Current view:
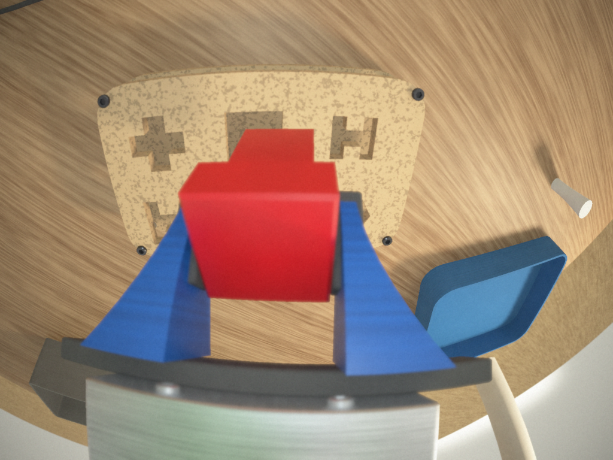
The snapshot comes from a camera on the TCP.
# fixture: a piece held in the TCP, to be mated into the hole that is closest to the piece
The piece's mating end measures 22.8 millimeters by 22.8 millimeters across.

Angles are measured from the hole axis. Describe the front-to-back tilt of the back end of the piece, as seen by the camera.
Leaning away from the camera
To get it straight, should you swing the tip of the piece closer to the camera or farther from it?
farther
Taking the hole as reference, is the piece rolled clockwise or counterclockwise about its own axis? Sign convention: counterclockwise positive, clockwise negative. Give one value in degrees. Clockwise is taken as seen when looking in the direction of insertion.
+2
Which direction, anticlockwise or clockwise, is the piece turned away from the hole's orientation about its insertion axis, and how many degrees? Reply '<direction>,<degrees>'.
anticlockwise,2
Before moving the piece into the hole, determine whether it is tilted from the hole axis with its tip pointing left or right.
right
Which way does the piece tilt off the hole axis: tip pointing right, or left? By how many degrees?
right, 8°
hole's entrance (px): (254, 138)
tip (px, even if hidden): (280, 157)
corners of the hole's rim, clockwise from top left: (224, 112), (282, 110), (282, 163), (227, 165)
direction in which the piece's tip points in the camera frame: [0.02, -0.62, 0.79]
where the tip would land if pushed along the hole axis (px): (278, 137)
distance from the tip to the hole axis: 10 mm
